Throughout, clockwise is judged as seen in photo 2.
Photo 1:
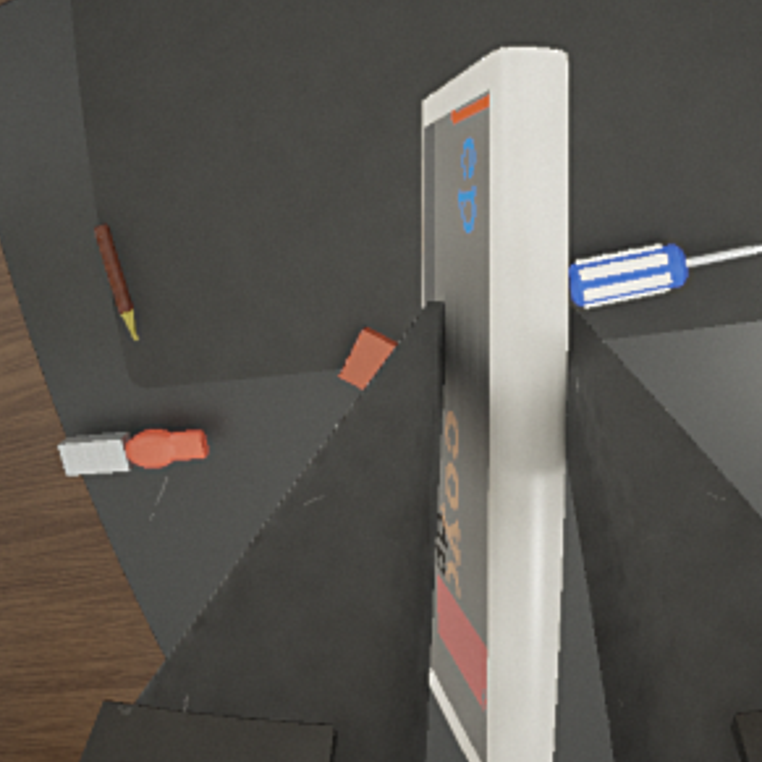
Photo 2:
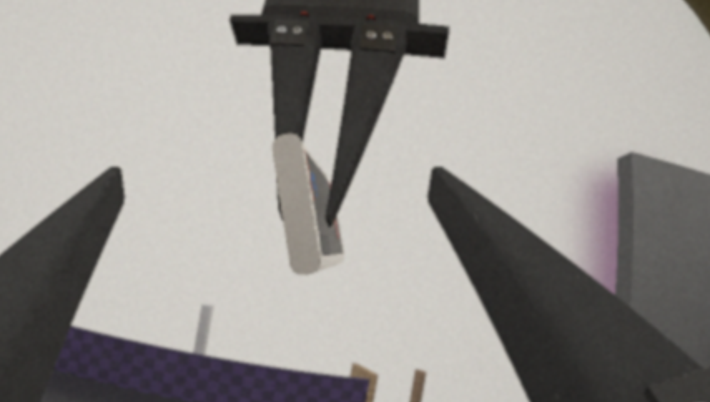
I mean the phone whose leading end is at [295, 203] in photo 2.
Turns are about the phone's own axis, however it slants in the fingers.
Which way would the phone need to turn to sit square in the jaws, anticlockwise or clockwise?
Clockwise
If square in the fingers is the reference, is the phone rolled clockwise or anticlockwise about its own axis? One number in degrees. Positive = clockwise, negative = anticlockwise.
-17
